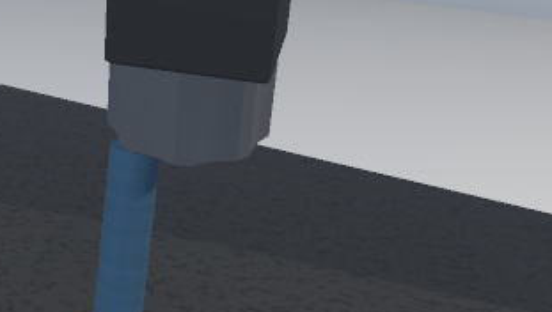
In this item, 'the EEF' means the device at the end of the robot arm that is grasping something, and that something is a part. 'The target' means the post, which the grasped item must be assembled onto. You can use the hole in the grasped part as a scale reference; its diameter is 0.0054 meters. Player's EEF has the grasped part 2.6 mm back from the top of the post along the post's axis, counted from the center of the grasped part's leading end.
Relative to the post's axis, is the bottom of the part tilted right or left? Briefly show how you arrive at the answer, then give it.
Bottom at (187, 127)
10 mm back along its center line: (194, 36)
If it were straight, that would be at (199, 28)
The difference has a component of 4.5 px left
At about 10.74 px/mm, that's 4.5 / 10.74 = 0.4 mm
Its tail end leans asin(0.4 / 10) = 2° that way, so its bottom points right
Answer: Right
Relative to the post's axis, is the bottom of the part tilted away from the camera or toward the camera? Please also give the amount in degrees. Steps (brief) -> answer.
If it were straight, the part would be seen about 75° from end-on
It's seen about 61° from end-on
Its tail end leans 75 - 61 = 14° toward the camera, so its bottom points away from the camera
Answer: Away, 14°
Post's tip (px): (135, 145)
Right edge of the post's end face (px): (160, 148)
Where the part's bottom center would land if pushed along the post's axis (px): (183, 153)
